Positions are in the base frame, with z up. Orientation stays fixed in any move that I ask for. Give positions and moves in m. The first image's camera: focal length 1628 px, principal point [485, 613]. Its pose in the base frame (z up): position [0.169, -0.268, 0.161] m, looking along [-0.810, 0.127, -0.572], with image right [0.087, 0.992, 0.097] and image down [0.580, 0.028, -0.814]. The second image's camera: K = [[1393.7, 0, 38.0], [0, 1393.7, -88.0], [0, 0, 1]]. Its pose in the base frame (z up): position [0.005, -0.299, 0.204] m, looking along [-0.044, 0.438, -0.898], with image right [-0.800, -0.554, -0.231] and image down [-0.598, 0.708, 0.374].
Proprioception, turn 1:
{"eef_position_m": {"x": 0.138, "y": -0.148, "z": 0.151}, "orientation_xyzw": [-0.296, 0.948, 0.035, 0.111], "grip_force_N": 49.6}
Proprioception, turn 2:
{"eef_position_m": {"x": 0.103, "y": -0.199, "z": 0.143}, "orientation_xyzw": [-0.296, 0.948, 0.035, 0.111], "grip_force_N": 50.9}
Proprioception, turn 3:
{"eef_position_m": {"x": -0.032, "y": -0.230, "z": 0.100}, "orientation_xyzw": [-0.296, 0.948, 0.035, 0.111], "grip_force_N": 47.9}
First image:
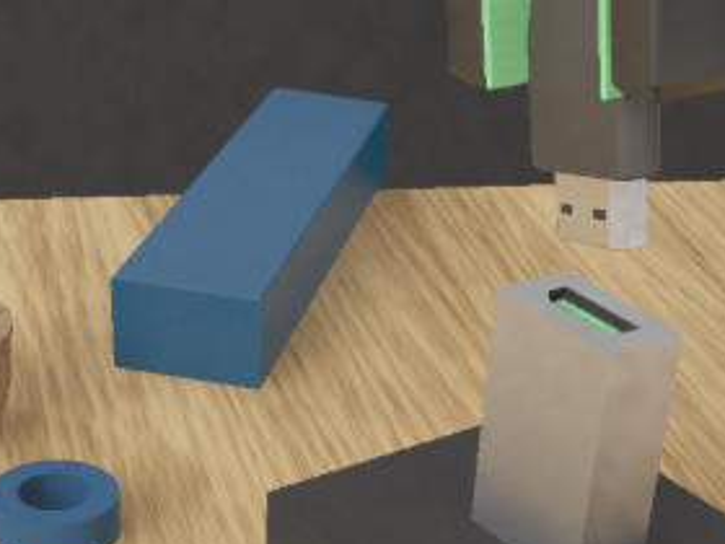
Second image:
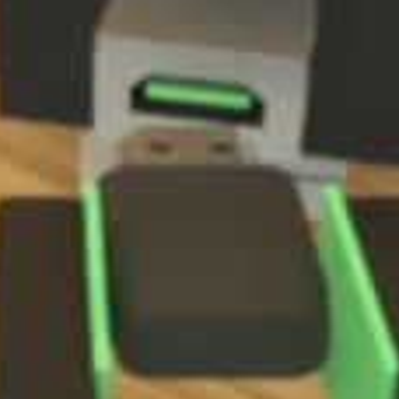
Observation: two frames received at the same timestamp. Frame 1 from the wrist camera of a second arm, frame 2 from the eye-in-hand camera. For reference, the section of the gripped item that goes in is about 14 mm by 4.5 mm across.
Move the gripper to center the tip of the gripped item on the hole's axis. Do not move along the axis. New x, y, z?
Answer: {"x": -0.032, "y": -0.230, "z": 0.100}
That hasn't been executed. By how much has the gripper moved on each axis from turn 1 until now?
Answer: {"x": -0.170, "y": -0.082, "z": -0.051}
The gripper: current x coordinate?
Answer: -0.032 m
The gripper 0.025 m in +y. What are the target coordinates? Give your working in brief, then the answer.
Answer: Now at {"x": -0.032, "y": -0.230, "z": 0.100}
Move by {"x": 0.000, "y": 0.025, "z": 0.000}
x: -0.032 + 0.000 = -0.032
y: -0.230 + 0.025 = -0.205
z: 0.100 + 0.000 = 0.100
So: {"x": -0.032, "y": -0.205, "z": 0.100}
